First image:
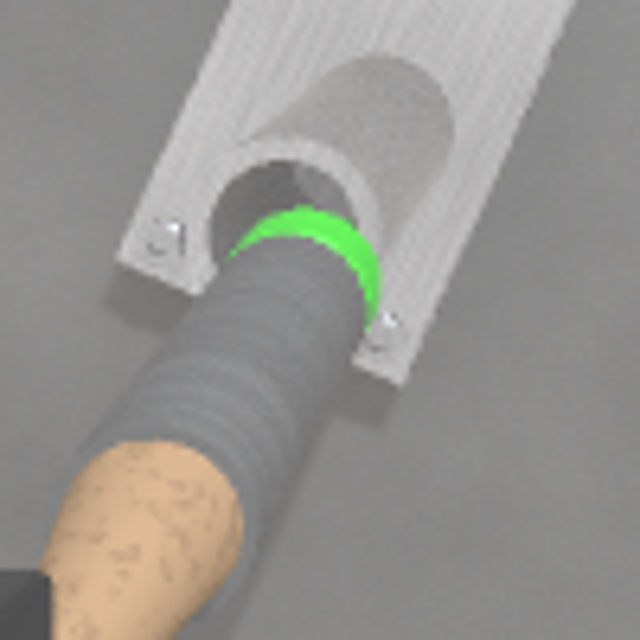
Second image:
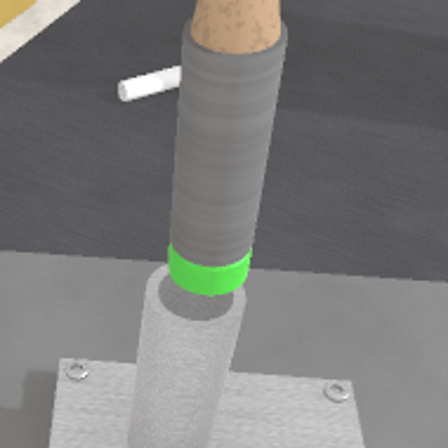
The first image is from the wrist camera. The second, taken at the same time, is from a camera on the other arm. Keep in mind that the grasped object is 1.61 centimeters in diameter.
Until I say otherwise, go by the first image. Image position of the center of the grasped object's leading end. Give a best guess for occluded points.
(306, 281)
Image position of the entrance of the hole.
(283, 234)
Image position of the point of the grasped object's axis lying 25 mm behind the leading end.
(245, 378)
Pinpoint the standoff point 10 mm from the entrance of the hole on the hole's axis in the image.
(260, 259)
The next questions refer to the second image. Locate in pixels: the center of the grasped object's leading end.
(207, 270)
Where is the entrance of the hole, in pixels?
(195, 293)
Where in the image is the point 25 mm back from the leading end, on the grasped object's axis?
(218, 172)
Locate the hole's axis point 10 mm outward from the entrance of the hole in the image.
(202, 259)
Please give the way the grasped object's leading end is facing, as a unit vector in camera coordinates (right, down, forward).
[0.06, 0.68, 0.73]
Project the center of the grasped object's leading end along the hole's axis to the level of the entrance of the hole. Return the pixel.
(199, 311)
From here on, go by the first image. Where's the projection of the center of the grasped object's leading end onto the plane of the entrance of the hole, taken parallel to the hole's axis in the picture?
(331, 249)
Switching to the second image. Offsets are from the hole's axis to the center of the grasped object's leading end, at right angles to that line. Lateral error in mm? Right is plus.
1.5 mm
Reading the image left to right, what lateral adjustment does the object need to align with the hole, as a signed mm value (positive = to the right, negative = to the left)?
-1.5 mm
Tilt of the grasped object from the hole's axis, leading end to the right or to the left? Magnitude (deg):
3 deg right
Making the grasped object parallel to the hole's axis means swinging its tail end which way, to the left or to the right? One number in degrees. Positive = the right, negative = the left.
3
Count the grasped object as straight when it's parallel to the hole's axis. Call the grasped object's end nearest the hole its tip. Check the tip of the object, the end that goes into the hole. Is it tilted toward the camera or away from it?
Away from it
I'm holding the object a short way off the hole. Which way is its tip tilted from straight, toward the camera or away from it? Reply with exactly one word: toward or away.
away
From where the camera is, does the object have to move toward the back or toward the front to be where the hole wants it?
back
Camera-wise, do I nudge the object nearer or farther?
farther
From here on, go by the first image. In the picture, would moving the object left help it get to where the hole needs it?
Yes
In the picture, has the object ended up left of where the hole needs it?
No
